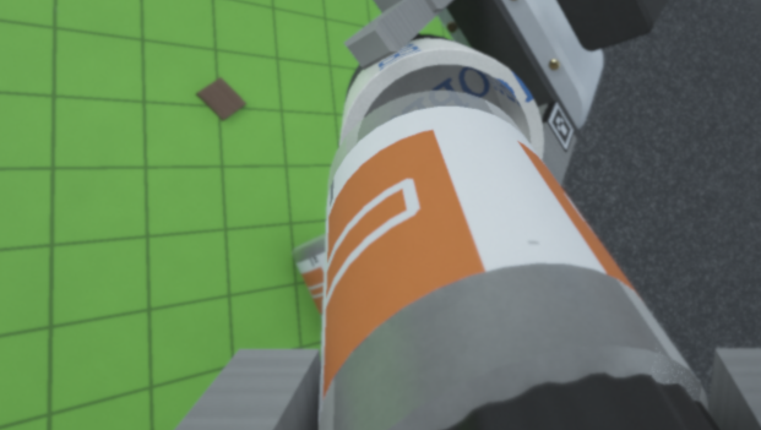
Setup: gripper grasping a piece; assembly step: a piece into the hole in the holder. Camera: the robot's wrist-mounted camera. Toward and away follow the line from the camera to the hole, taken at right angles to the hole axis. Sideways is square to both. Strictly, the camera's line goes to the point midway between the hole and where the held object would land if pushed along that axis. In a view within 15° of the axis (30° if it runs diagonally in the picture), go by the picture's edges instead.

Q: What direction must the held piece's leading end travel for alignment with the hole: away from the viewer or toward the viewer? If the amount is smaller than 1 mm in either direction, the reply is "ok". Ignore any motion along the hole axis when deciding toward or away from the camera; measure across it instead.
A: Away
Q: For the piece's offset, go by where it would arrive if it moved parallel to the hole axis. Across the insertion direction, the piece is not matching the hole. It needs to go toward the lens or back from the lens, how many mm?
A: Back from the lens, 7.0 mm.
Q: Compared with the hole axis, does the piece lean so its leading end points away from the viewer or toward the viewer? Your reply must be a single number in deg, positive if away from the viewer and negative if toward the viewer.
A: -11
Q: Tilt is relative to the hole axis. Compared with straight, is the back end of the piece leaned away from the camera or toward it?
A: Away from the camera
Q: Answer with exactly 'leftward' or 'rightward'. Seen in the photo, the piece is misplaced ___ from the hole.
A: leftward
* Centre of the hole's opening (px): (447, 152)
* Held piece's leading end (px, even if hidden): (433, 180)
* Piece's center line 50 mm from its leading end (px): (491, 367)
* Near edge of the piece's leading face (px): (393, 106)
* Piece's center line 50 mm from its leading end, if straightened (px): (487, 310)
